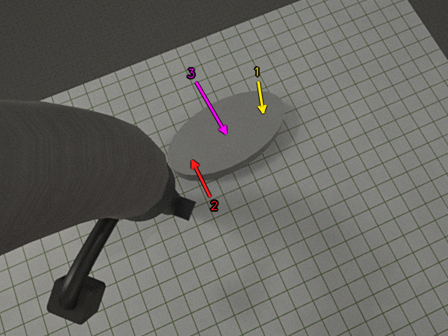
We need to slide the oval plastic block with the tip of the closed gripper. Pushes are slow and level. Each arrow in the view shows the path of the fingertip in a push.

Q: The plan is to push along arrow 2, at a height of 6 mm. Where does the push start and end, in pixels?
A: From [209, 196] to [192, 161]

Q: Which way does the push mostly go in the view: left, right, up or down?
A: up

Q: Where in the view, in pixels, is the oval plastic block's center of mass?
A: [227, 136]

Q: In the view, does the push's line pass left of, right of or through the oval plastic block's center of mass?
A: Left of it

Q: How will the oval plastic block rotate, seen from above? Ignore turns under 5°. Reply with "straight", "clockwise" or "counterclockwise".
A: clockwise
